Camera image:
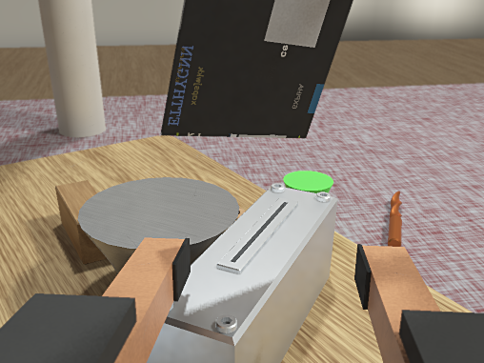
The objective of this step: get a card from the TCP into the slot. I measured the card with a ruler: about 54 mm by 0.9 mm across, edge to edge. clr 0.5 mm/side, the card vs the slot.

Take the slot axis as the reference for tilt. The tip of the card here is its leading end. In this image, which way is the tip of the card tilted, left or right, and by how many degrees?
Left, 13.6 degrees

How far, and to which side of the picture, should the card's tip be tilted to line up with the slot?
13.6° to the right

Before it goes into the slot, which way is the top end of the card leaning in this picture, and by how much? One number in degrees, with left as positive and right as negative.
-13.6°

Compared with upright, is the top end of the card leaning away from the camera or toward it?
toward

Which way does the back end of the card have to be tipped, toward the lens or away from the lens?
Away from the lens

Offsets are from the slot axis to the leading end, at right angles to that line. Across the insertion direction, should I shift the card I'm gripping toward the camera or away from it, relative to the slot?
I should shift it away from the camera.

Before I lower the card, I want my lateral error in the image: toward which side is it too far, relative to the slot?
The left.

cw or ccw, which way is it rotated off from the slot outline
cw
